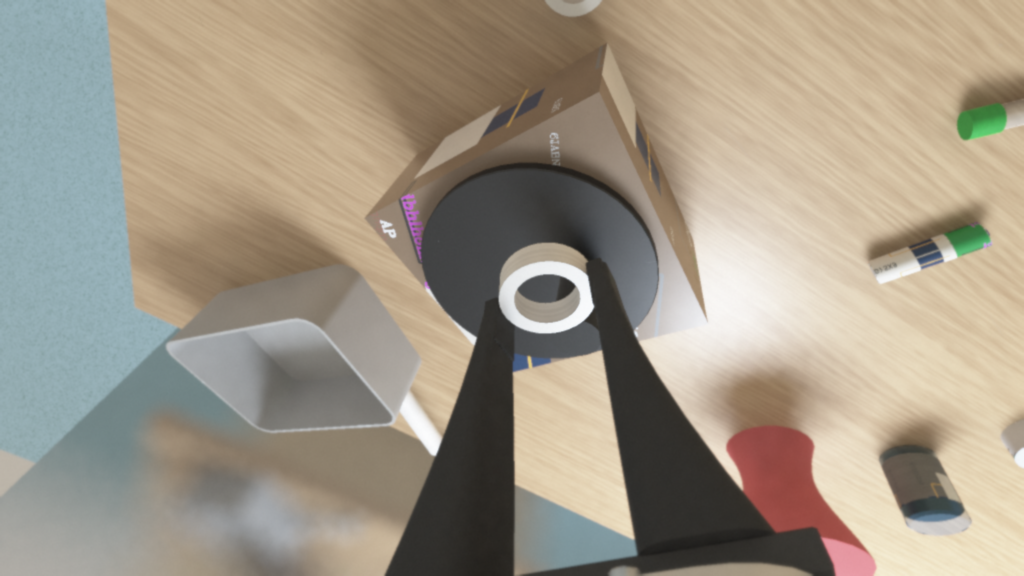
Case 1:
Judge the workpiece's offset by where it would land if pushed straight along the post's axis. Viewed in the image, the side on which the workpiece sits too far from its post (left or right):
Left
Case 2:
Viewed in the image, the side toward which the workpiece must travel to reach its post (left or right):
Right
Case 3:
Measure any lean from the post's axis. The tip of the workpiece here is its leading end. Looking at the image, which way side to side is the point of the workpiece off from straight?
Left
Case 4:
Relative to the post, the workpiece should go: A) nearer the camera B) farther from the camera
B
